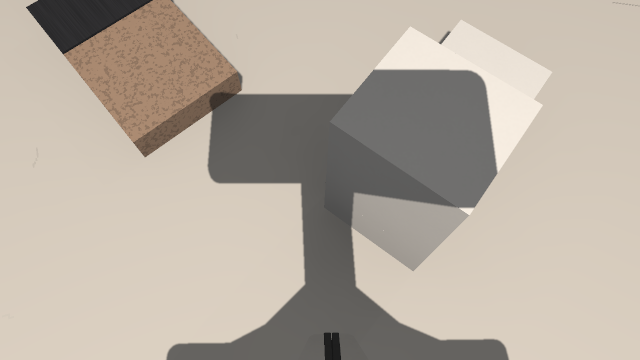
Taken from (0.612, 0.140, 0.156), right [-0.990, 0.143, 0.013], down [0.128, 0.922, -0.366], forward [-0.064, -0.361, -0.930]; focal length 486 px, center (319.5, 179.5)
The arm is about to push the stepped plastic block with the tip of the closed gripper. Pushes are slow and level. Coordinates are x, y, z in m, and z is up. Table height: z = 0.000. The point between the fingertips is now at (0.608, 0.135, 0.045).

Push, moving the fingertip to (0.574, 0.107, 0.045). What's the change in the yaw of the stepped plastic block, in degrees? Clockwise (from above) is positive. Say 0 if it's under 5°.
-9

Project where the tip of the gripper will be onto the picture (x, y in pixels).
(449, 200)
